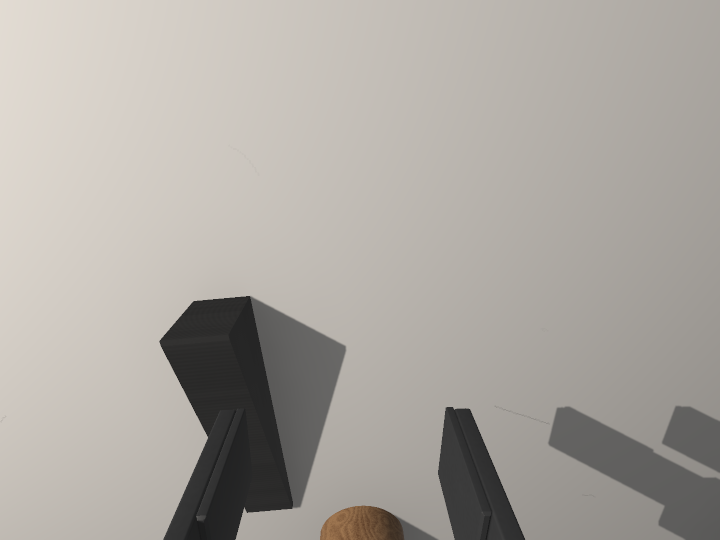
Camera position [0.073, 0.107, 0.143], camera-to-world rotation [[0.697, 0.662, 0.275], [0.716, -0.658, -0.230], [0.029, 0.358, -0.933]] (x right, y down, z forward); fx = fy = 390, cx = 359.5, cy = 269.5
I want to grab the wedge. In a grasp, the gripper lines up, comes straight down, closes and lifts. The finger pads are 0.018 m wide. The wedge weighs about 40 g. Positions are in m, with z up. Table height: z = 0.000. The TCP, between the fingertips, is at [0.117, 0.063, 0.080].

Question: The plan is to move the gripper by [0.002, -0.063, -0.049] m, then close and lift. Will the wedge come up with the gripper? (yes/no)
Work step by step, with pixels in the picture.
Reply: Open fingertips: [172, 437] and [282, 436]
Their height above the table: 0.031 m
Way in: clear.
Between the pads: nothing. They close 0.007 m short of it.
Answer: no

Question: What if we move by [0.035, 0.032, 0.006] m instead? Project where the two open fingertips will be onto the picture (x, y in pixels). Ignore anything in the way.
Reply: [484, 471] and [679, 468]

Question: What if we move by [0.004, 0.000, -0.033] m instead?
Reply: [286, 361] and [424, 361]

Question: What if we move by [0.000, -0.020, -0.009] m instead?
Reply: [203, 459] and [369, 457]
